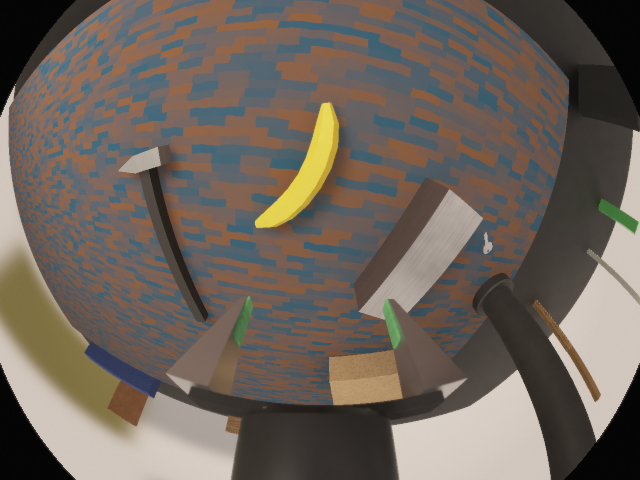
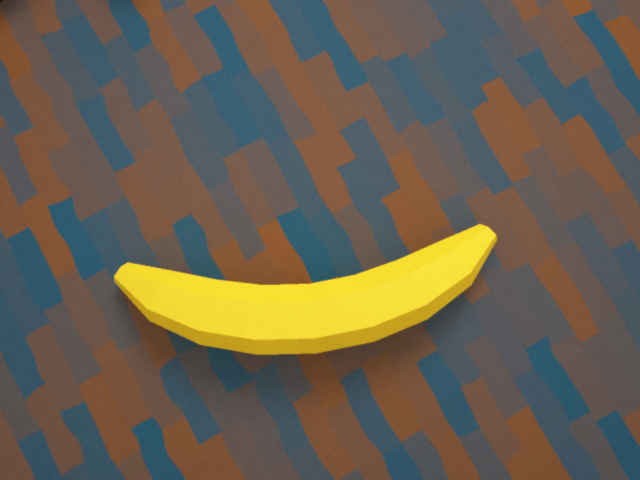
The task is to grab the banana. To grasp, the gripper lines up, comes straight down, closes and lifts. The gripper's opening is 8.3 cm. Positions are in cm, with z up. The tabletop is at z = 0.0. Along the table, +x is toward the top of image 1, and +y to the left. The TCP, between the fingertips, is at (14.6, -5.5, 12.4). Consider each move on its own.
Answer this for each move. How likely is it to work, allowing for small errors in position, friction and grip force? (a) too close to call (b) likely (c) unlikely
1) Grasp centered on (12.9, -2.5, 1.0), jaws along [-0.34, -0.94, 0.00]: c
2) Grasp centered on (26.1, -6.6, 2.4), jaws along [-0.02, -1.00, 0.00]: c
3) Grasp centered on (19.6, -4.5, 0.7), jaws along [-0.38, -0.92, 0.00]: b
